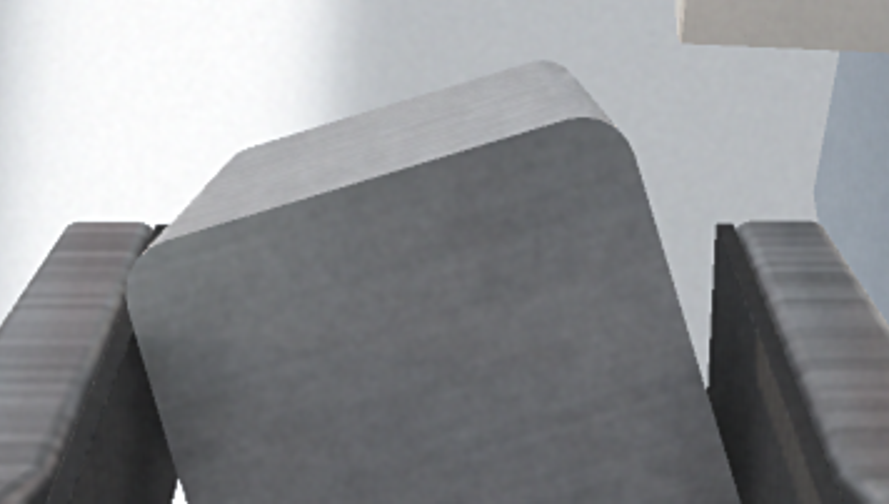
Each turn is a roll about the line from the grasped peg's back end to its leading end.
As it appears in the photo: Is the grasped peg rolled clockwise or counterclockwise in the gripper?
counterclockwise
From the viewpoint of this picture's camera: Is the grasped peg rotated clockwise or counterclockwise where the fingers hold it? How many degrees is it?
17° counterclockwise
